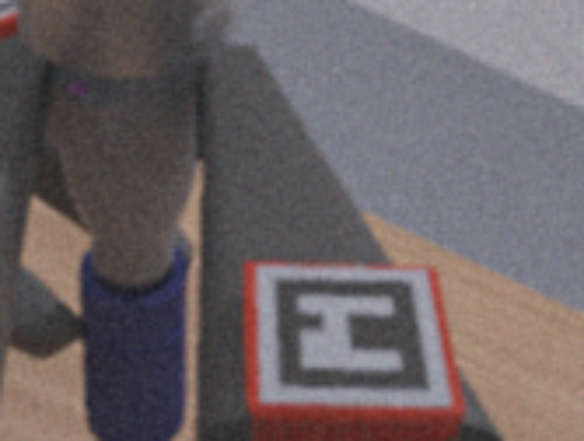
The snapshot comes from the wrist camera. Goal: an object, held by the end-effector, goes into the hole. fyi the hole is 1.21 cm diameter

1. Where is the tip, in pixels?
(132, 257)

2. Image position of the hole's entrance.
(133, 268)

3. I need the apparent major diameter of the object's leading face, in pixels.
77 px

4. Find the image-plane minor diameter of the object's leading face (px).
54 px

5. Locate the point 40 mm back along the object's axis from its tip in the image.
(129, 26)

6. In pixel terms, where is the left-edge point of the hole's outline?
(91, 269)

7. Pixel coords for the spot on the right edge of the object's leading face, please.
(171, 256)

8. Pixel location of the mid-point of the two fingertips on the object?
(128, 51)

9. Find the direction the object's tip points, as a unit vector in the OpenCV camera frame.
[-0.01, 0.84, 0.54]

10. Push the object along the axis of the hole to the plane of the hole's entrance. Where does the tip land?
(133, 268)

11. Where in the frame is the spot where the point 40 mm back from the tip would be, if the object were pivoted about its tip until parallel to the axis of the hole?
(128, 27)

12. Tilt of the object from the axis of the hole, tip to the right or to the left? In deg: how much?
0.0°

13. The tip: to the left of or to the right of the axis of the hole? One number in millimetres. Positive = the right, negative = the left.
0.0

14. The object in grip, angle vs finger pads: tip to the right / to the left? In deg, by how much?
0.0°
